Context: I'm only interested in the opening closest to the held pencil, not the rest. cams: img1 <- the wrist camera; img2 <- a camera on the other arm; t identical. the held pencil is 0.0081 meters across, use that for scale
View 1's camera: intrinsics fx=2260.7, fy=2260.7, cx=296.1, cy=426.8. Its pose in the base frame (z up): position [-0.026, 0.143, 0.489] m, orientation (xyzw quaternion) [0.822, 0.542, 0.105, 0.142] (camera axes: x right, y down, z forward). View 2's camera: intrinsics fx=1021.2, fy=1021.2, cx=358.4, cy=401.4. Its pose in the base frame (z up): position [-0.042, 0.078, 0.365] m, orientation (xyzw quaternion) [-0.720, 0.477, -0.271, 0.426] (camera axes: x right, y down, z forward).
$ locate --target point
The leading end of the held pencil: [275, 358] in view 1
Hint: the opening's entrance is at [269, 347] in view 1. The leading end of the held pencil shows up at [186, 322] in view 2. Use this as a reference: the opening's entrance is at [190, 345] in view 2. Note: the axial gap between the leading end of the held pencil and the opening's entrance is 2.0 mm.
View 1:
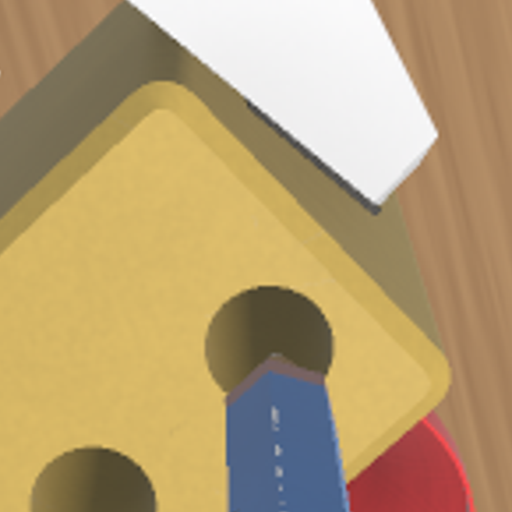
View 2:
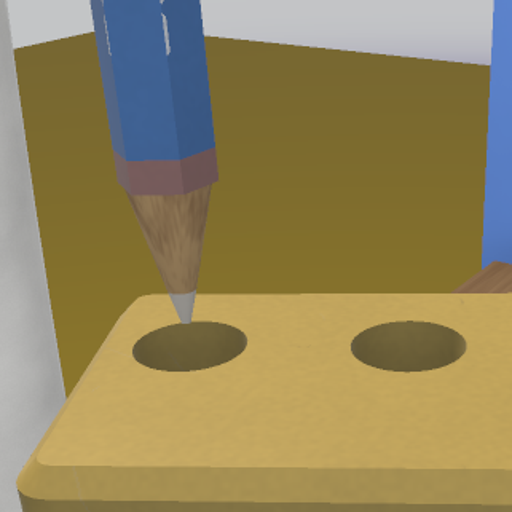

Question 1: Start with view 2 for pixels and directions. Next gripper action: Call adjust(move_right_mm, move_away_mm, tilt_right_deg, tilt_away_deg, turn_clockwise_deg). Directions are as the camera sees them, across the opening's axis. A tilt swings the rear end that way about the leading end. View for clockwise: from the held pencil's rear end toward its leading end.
adjust(0.1, -0.5, 0, 0, 0)
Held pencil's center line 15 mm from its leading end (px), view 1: [282, 426]
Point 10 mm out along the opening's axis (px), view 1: [272, 391]
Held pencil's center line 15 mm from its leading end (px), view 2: [163, 145]
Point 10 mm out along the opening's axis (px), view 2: [176, 233]
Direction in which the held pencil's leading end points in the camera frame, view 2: [0.04, 0.88, 0.48]
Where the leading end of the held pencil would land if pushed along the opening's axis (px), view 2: [188, 343]
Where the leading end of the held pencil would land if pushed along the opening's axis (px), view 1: [274, 350]
